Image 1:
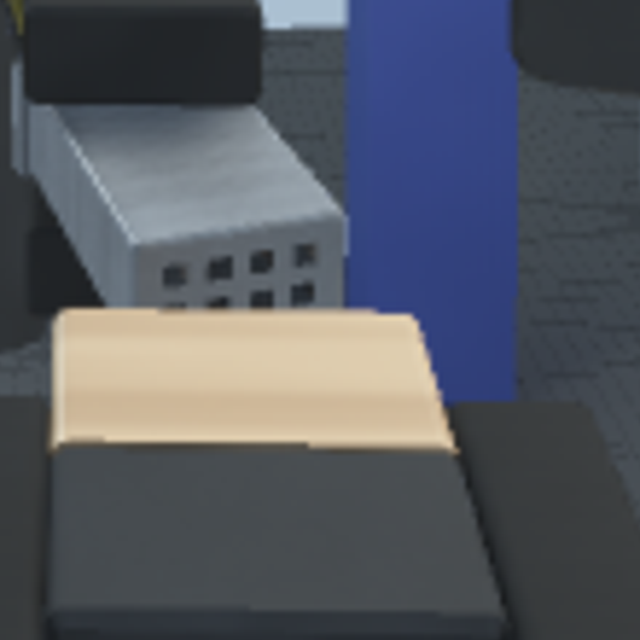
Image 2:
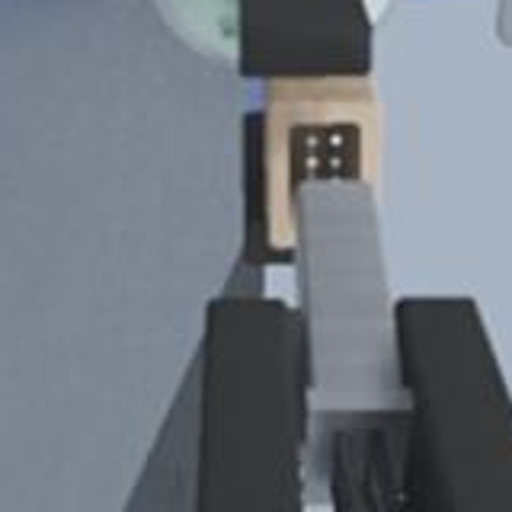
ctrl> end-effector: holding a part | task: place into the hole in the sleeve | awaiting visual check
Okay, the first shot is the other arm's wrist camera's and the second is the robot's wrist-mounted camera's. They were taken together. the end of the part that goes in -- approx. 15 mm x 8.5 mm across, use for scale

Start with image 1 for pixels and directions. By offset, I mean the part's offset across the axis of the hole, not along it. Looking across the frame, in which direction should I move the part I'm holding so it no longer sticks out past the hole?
To the left.

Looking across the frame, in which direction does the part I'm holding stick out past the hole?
To the right.

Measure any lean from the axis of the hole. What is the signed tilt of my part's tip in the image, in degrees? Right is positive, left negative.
17°

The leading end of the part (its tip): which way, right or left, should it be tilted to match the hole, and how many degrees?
Left, 17°

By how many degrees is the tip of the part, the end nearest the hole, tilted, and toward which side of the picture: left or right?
17° to the right
